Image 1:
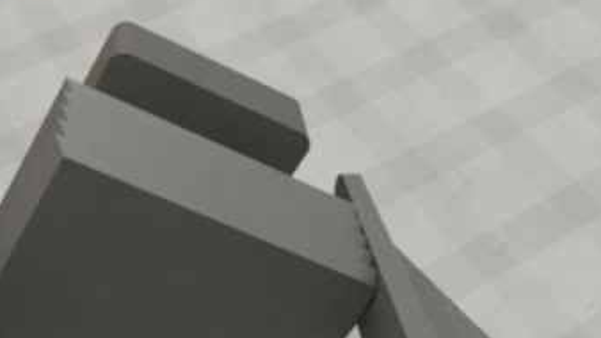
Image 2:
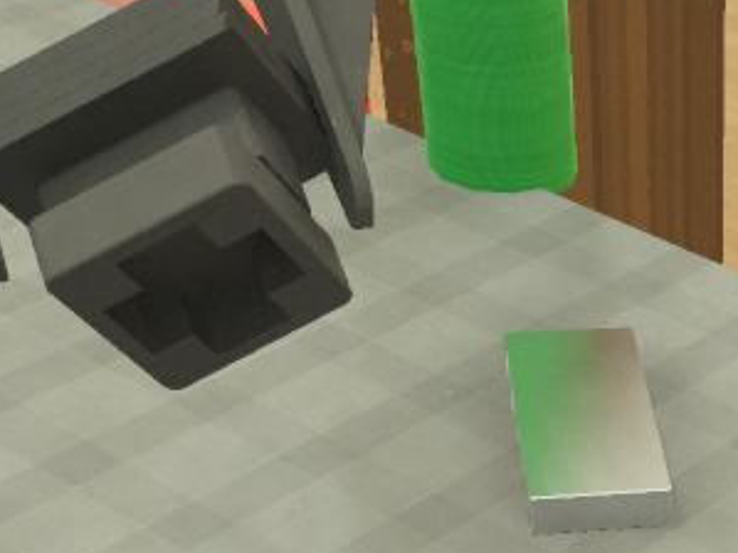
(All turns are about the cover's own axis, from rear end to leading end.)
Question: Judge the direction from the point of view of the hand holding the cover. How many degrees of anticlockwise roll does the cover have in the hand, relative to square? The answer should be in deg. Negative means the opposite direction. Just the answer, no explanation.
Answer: -28
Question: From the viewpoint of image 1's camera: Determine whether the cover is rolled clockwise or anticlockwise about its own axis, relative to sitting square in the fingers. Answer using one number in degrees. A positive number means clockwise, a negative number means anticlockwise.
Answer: 28
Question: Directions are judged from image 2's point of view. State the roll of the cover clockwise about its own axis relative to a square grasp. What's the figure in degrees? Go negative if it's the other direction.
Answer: -28
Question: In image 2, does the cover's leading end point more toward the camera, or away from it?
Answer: toward
